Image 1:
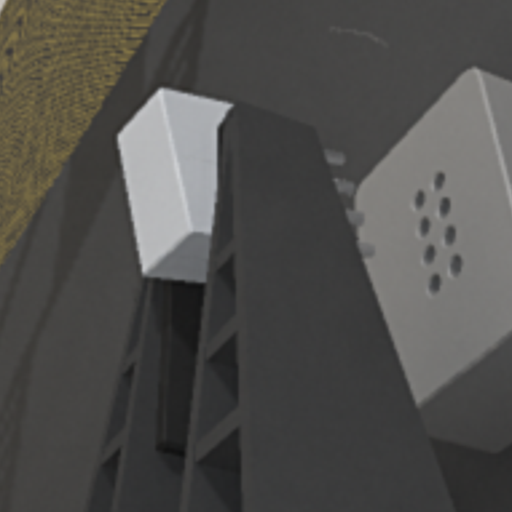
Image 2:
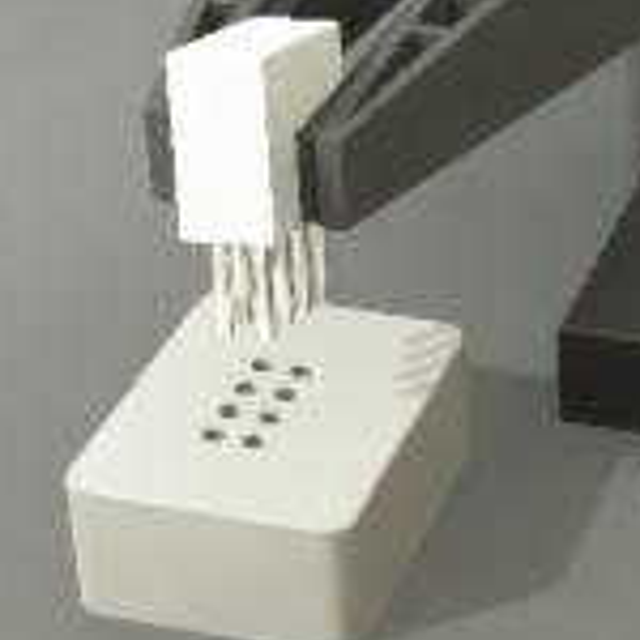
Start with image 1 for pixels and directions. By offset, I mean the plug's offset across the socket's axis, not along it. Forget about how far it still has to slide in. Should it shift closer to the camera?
Yes
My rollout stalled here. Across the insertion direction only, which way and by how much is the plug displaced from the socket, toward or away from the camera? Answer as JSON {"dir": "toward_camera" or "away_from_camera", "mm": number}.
{"dir": "away_from_camera", "mm": 3.3}
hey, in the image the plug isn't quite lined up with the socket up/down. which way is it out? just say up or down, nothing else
down
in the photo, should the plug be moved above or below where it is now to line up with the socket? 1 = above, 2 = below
1
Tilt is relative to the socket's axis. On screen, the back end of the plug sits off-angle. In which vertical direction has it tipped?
Down
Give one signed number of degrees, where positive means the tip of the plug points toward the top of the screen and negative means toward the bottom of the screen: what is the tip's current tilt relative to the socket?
6
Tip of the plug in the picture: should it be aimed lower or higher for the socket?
lower
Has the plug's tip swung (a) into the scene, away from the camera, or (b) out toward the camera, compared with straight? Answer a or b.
a
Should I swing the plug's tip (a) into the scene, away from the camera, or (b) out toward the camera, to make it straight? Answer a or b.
b
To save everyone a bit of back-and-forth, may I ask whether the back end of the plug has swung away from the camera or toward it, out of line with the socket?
Toward
